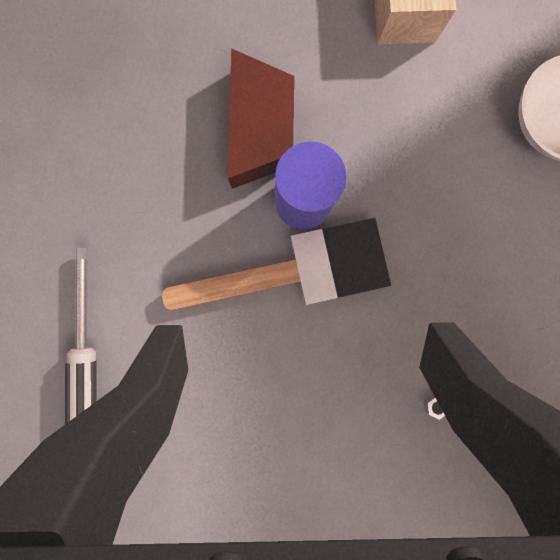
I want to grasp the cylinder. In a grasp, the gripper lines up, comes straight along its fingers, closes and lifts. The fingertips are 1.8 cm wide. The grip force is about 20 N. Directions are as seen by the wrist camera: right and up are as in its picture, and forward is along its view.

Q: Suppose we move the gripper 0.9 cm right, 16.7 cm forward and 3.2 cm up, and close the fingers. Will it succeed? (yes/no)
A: no

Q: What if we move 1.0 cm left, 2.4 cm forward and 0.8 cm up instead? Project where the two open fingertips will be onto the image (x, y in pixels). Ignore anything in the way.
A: [175, 315] and [373, 313]

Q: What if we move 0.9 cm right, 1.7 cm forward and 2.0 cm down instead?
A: [222, 394] and [429, 391]

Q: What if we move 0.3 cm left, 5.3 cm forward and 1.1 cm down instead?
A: [207, 350] and [371, 348]

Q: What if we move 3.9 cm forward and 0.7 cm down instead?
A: [209, 347] and [387, 345]

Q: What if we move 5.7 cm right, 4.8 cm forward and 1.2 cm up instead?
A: [342, 301] and [509, 300]

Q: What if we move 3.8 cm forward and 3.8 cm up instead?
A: [209, 240] and [388, 239]

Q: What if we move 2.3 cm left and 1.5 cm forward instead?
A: [130, 341] and [342, 339]

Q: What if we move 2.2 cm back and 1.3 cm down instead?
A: [162, 417] and [458, 413]
